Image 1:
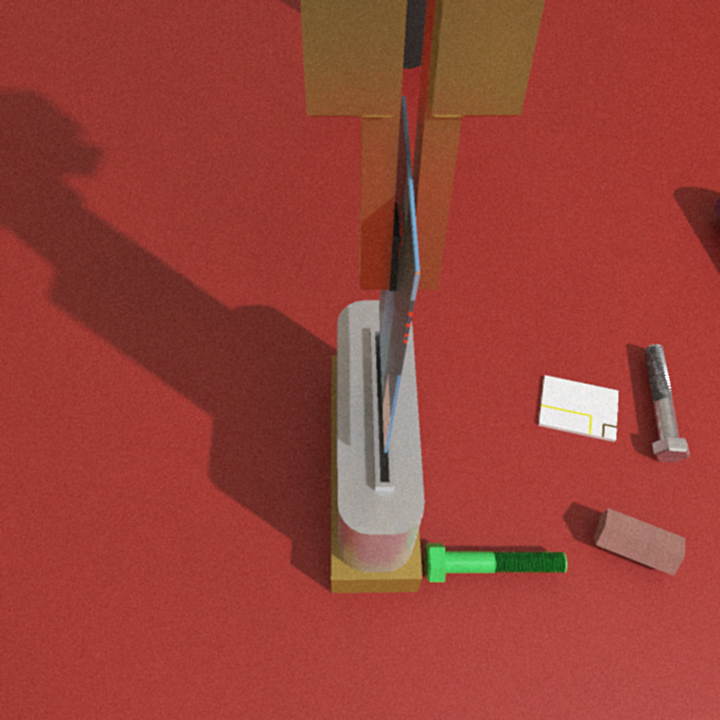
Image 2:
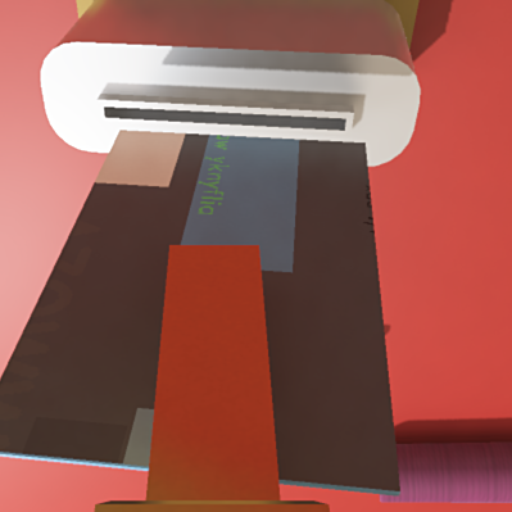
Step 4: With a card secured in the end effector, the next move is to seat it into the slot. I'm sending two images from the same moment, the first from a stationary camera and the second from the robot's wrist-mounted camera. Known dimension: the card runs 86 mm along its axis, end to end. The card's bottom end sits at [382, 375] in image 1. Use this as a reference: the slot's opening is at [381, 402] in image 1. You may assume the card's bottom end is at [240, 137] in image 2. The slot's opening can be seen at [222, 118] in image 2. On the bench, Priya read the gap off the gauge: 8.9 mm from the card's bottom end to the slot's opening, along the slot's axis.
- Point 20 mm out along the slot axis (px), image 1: [385, 370]
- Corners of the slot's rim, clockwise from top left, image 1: [374, 331], [383, 331], [389, 482], [380, 482]
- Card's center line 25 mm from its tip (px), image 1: [388, 332]
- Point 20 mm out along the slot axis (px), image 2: [212, 160]
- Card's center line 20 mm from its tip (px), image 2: [231, 186]
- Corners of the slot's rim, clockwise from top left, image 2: [103, 106], [346, 118], [344, 130], [104, 118]
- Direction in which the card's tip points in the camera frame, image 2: [0.12, -0.68, 0.73]
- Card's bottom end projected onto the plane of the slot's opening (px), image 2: [244, 119]
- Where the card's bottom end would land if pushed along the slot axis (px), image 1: [381, 389]
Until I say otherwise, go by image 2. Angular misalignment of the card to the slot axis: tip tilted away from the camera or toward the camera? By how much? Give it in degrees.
Toward, 1°
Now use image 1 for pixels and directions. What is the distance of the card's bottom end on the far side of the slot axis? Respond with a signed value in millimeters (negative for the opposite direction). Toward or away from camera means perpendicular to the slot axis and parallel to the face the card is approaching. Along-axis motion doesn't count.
+5
